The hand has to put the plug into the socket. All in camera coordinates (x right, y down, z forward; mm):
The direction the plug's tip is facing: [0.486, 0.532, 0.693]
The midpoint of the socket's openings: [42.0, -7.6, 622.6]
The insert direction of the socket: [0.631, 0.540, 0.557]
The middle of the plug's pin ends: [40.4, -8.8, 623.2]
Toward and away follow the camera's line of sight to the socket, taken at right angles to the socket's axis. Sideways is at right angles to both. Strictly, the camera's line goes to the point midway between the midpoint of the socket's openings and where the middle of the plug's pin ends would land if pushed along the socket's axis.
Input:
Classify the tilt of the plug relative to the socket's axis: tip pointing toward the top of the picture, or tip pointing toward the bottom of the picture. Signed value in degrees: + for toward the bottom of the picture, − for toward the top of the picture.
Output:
+6
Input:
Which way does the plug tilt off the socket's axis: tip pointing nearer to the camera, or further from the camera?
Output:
Further
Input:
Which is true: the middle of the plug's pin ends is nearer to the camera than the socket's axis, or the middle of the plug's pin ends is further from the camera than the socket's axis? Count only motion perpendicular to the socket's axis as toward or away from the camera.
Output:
Further
